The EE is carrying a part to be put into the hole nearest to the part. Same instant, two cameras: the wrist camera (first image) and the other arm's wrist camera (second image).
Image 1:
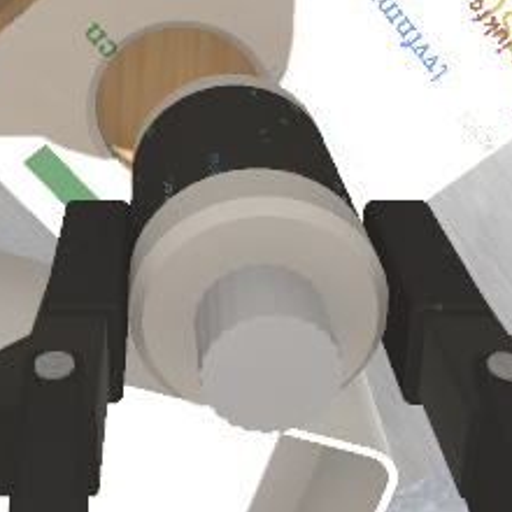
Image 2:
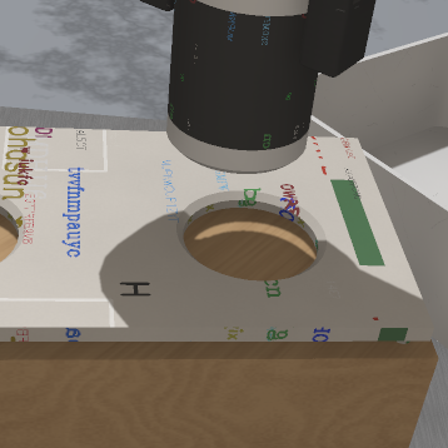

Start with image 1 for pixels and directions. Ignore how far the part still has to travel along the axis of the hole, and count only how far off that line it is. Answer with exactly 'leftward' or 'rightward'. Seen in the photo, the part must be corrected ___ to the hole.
leftward
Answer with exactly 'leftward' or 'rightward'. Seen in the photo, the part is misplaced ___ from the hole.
rightward
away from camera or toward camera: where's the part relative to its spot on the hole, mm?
away from camera, 1.0 mm
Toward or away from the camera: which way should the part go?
Toward the camera
